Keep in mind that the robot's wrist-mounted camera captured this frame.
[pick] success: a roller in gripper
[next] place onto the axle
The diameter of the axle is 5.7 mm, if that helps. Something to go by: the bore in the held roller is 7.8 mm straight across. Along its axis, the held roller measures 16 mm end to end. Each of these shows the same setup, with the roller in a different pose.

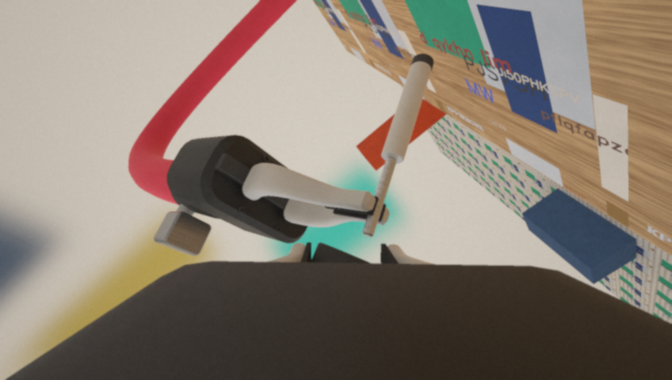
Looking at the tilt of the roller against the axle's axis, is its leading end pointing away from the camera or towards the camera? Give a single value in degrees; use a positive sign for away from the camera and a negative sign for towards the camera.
-7

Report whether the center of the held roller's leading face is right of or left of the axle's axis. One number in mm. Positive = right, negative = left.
-2.1

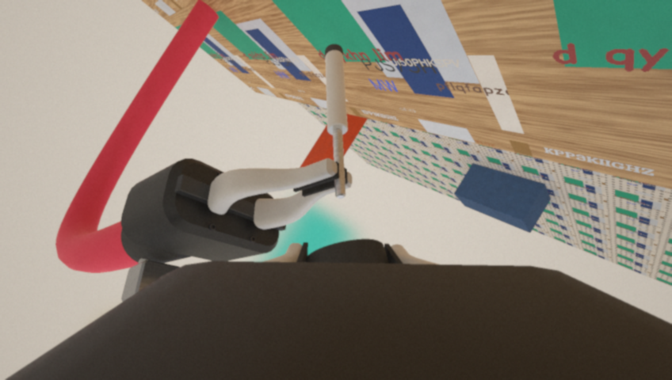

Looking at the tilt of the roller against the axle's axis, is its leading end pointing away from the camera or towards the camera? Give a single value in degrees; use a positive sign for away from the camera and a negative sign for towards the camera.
1

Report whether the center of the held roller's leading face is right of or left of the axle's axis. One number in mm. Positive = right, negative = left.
0.4

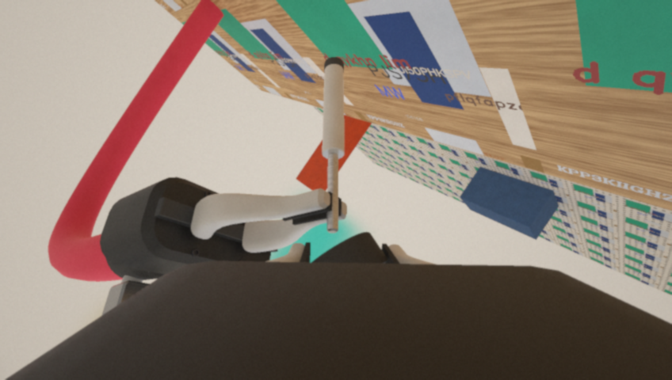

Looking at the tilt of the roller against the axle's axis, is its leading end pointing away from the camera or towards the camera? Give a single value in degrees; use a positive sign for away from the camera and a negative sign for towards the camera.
-3

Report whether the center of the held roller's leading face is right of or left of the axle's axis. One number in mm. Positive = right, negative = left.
1.6

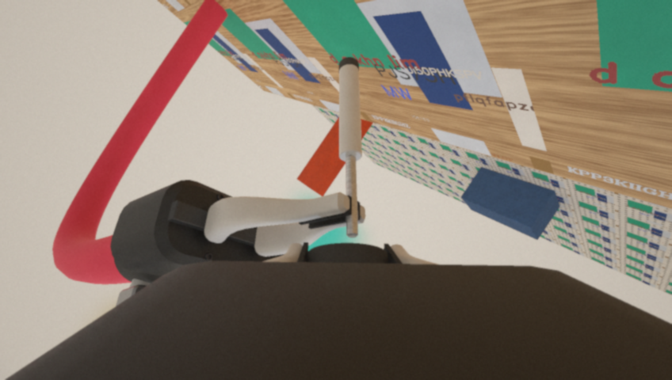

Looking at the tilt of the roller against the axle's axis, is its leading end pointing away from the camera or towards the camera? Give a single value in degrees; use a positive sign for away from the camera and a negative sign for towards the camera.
0

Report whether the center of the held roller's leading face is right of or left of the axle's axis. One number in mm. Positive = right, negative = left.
-2.7

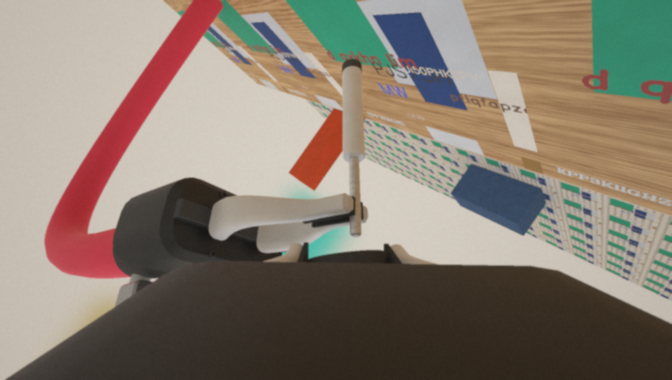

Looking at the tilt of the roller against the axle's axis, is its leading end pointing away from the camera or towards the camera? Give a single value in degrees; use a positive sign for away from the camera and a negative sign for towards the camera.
-7

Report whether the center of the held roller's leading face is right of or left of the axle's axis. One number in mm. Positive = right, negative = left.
-5.1

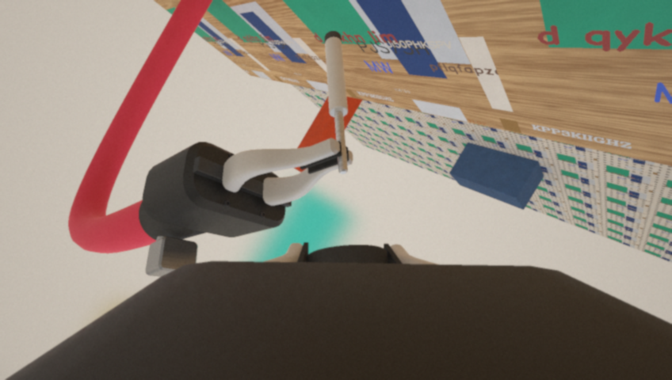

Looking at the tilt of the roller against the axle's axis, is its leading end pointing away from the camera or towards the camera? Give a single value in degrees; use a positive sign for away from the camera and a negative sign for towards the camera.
1

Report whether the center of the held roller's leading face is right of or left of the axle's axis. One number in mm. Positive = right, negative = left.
-1.9

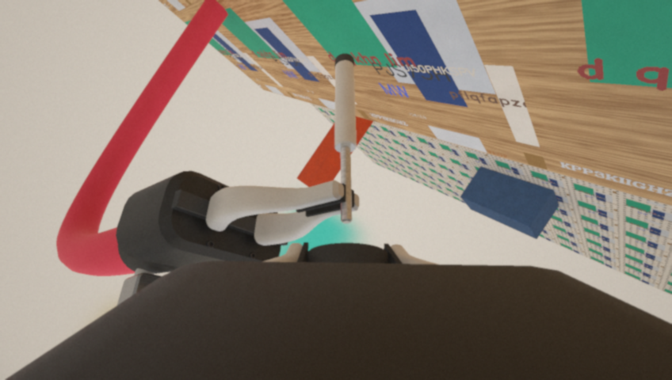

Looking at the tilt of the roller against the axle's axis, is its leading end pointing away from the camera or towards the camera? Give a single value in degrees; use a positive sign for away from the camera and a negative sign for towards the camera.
0

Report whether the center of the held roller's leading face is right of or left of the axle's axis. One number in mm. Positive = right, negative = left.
0.0
